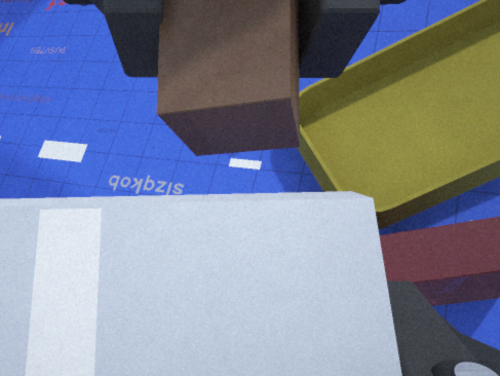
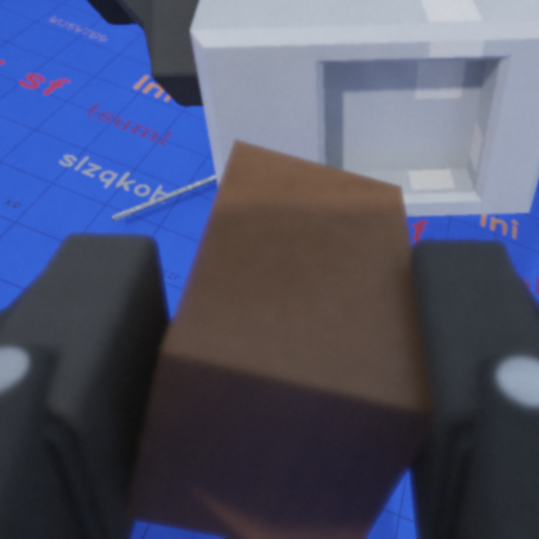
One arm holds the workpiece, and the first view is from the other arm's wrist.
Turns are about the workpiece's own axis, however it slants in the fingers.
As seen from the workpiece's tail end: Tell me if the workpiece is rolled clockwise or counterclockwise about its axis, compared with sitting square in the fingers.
clockwise

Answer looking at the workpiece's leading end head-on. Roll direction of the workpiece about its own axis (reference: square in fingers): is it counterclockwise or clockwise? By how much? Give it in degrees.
counterclockwise, 17 degrees
